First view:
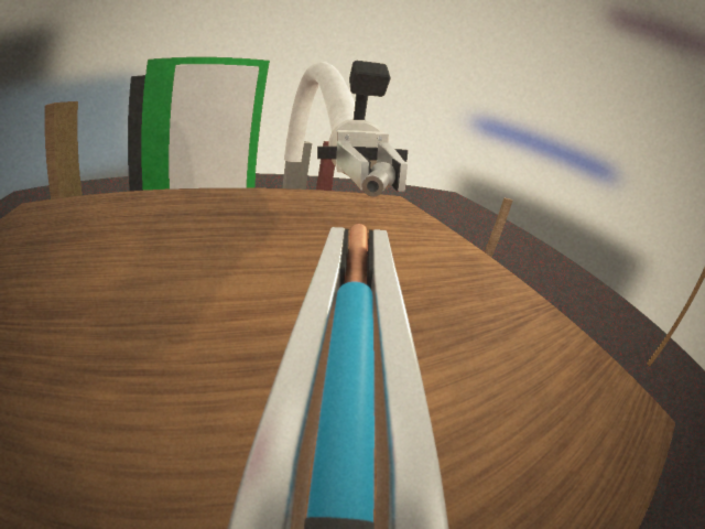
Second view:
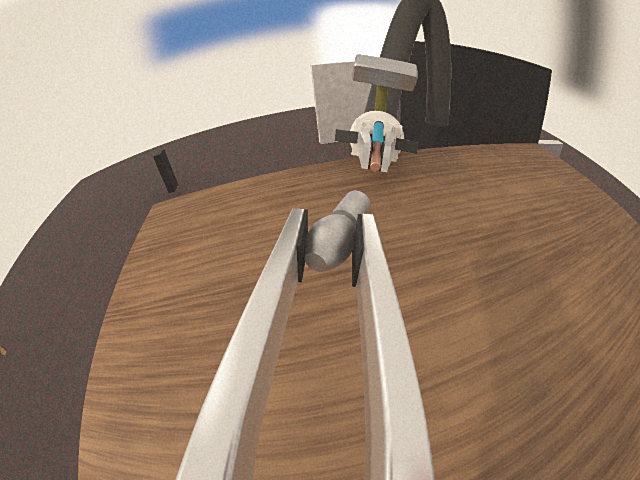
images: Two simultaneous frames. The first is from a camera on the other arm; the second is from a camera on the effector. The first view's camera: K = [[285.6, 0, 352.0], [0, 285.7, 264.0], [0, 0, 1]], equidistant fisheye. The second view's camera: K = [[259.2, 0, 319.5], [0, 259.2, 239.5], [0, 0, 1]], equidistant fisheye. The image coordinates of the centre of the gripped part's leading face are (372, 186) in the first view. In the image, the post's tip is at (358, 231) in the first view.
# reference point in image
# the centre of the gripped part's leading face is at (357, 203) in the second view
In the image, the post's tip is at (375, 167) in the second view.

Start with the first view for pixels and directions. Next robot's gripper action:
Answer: Swing the gripped part's back end 13° left, pivoting on its leading end. Shift the gripped part 0.70 cm left and 0.45 cm away from the camera. Then slide it straight on.
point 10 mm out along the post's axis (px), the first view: (359, 222)
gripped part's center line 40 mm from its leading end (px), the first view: (384, 173)
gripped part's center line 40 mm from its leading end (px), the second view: (321, 254)
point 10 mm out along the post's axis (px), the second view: (374, 173)
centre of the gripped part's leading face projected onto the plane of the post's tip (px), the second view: (366, 159)
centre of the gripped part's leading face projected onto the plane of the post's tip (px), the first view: (375, 221)
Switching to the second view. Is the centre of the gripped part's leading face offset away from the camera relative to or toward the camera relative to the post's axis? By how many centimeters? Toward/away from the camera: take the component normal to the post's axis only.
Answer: toward, 0.50 cm
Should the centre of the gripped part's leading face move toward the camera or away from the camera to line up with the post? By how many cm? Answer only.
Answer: away, 0.50 cm
